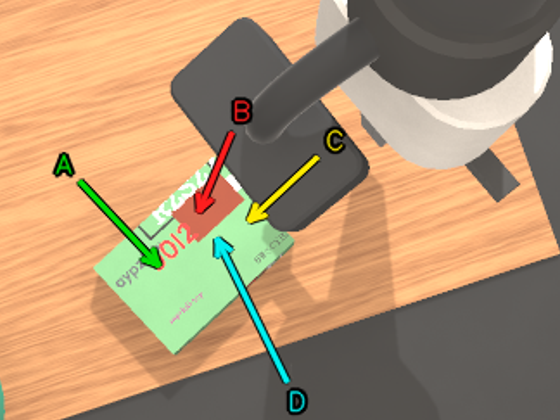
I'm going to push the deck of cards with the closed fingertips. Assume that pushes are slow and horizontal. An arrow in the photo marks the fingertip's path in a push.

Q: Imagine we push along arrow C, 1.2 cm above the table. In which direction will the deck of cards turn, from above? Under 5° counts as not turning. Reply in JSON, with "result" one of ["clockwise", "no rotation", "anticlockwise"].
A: {"result": "no rotation"}
